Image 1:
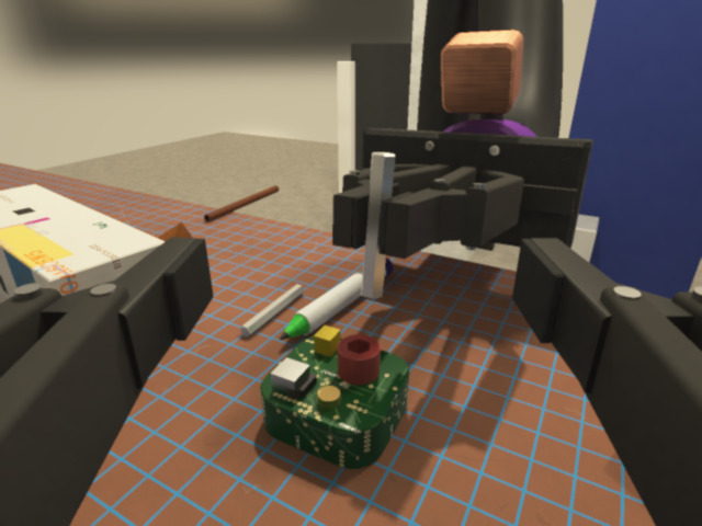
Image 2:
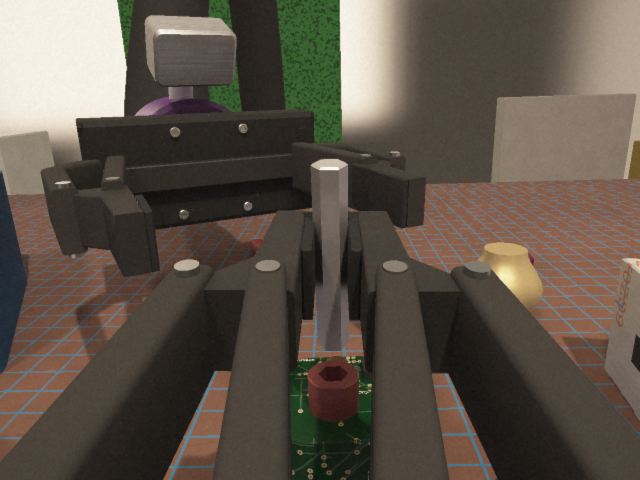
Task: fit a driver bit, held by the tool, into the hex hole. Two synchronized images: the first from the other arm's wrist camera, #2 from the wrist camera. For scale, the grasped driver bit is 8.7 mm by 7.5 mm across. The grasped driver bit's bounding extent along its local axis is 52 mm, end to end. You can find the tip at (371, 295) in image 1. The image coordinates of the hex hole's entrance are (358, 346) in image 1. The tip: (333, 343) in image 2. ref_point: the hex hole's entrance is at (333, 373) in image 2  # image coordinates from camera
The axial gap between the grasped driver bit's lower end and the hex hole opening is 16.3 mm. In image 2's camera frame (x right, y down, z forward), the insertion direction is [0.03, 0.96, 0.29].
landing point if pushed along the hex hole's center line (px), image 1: (370, 331)
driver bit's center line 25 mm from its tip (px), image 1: (377, 230)
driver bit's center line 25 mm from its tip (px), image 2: (331, 264)
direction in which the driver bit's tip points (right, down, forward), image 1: [-0.07, 0.95, 0.31]

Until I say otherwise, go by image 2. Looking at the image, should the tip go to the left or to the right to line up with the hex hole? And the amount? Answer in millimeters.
left, 0.2 mm
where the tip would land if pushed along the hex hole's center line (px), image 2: (334, 394)

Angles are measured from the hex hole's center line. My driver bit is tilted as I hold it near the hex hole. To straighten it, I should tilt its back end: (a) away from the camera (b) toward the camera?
a

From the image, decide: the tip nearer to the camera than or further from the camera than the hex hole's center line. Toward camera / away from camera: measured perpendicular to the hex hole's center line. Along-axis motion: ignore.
nearer

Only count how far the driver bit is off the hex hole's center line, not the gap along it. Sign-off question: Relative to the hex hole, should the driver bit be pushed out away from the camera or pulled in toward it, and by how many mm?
Out away from the camera, 10.5 mm
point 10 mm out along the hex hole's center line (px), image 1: (358, 323)
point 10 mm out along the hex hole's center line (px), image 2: (332, 344)

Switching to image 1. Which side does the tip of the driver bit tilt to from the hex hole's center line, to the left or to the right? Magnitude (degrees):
left, 4°
